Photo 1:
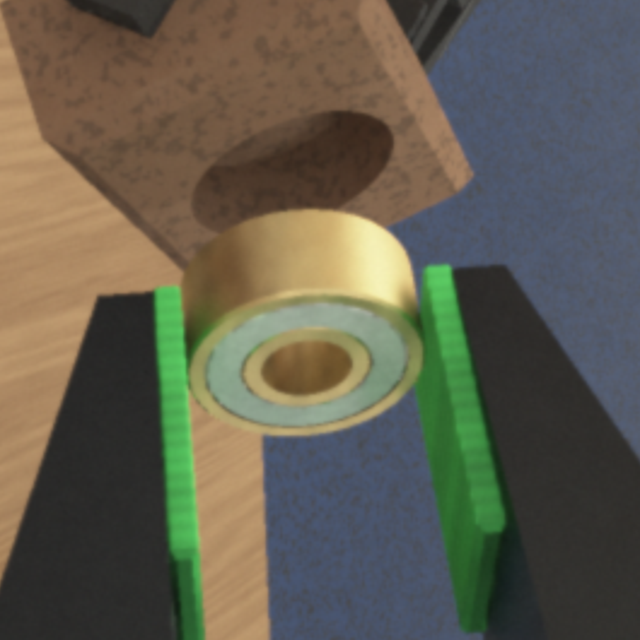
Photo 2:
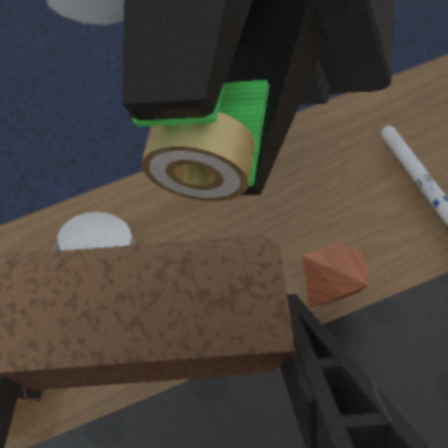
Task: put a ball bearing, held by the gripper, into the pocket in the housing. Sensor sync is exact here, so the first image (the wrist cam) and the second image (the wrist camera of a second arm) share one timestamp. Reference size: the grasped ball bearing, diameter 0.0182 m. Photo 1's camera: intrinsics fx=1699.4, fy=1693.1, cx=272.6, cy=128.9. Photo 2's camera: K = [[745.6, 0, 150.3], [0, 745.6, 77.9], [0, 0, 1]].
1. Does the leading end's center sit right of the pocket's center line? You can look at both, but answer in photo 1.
no
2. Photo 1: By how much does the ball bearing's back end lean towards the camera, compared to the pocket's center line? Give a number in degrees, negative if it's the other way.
+15
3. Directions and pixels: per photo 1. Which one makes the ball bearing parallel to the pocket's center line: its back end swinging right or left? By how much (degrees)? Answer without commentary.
11° right
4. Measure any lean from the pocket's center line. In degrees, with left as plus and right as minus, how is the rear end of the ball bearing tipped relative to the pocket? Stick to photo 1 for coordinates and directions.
+11°
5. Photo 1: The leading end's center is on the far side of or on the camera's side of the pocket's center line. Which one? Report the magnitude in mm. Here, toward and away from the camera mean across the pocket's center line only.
10 mm to the camera's side
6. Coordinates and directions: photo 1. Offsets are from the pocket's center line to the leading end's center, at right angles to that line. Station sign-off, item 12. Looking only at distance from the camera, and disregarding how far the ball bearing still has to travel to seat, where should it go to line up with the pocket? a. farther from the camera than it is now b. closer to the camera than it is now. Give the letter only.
a
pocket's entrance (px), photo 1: [293, 176]
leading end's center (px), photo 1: [295, 287]
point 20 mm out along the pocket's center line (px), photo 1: [375, 374]
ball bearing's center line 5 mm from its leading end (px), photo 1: [302, 338]
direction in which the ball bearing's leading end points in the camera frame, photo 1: [-0.10, -0.71, 0.70]
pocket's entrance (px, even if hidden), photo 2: [140, 263]
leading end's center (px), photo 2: [194, 175]
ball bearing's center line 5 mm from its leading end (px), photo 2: [199, 149]
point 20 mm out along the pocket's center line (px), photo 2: [133, 145]
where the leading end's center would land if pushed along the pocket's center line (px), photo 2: [202, 261]
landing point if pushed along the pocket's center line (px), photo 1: [237, 139]
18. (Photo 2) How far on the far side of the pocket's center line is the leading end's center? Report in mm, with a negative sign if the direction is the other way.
+2
